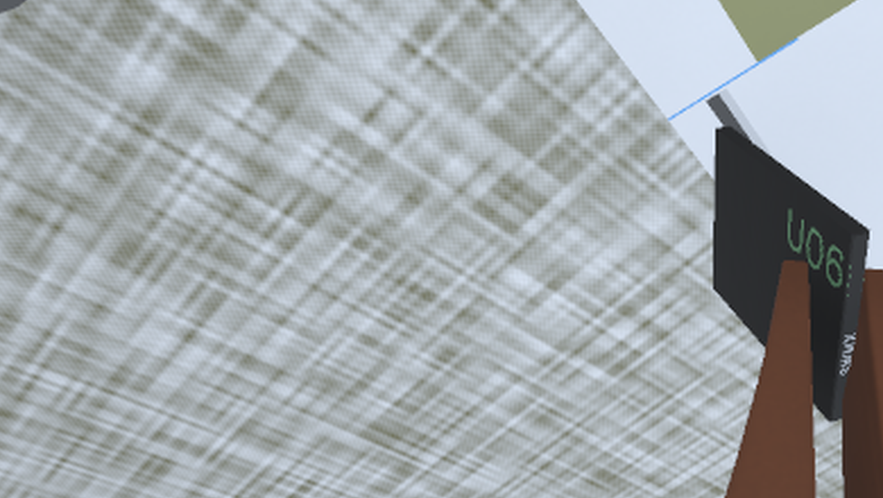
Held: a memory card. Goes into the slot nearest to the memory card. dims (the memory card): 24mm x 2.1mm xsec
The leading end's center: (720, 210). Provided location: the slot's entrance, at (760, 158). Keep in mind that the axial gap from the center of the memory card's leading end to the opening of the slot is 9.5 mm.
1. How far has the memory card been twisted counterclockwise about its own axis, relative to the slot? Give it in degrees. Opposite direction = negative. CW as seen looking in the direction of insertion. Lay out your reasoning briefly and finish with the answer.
Across its leading end, its midline runs from (713, 212) to (727, 209)
Matched to the slot, that would run from (714, 215) to (726, 205)
So it's rolled about 35° clockwise
So: -35
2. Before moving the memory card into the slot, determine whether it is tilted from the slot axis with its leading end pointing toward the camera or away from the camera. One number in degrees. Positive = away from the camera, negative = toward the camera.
5
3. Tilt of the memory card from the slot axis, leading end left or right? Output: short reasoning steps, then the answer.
Leading end at (720, 210)
30 mm back along its center line: (839, 324)
If it were straight, that would be at (760, 374)
The difference has a component of 89.3 px right
At about 9.32 px/mm, that's 89.3 / 9.32 = 9.6 mm
Its rear end leans asin(9.6 / 30) = 19° that way, so its leading end points left
So: Left
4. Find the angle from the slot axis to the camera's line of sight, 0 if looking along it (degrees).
35
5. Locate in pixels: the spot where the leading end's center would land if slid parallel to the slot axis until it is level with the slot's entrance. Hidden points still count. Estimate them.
(710, 171)
